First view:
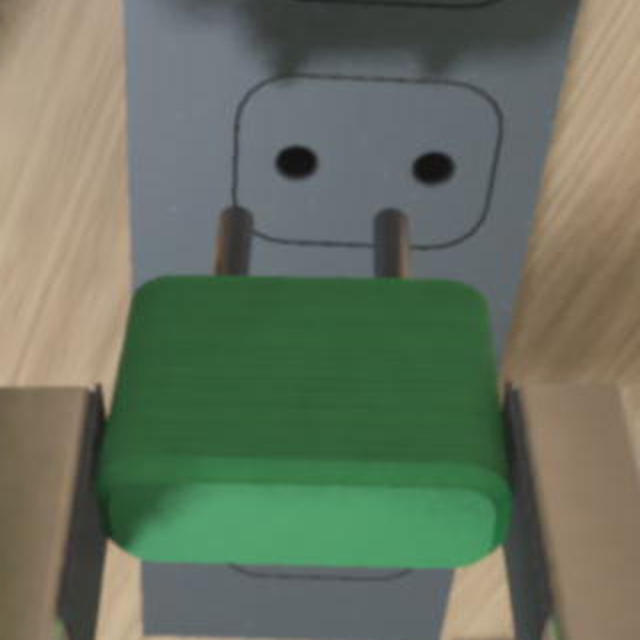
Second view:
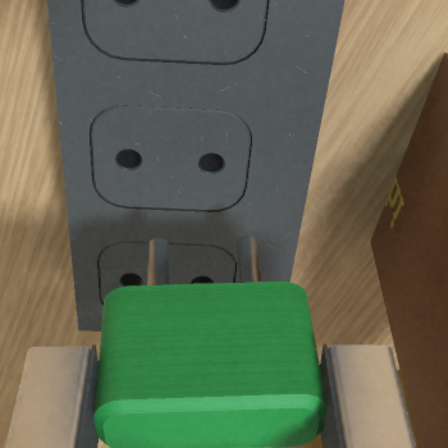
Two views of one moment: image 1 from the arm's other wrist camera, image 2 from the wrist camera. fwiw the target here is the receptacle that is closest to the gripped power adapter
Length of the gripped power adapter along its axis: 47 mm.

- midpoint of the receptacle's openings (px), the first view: (365, 166)
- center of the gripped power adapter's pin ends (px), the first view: (313, 218)
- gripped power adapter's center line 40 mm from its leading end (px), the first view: (303, 468)
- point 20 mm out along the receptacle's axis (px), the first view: (371, 260)
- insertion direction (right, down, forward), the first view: [0.00, -0.63, 0.77]
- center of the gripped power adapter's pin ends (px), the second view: (202, 242)
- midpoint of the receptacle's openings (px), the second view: (170, 162)
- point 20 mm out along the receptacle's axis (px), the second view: (167, 219)
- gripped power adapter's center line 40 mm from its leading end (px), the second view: (209, 395)
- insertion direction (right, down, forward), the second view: [0.00, -0.70, 0.72]
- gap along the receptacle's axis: 19.7 mm
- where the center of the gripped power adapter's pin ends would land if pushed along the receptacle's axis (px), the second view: (202, 185)
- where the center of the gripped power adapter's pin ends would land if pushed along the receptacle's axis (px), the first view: (311, 126)
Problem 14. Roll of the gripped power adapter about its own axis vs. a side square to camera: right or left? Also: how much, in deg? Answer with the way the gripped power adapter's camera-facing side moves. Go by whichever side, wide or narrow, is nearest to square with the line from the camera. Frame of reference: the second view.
right, 1.4°
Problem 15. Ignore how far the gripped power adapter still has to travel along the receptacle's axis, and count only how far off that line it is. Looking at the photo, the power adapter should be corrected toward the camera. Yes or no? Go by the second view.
Yes
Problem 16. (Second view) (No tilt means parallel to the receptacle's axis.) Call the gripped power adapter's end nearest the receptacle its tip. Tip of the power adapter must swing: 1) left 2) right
2
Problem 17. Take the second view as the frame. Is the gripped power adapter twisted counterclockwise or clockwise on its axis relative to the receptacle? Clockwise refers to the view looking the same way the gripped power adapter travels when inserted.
counterclockwise
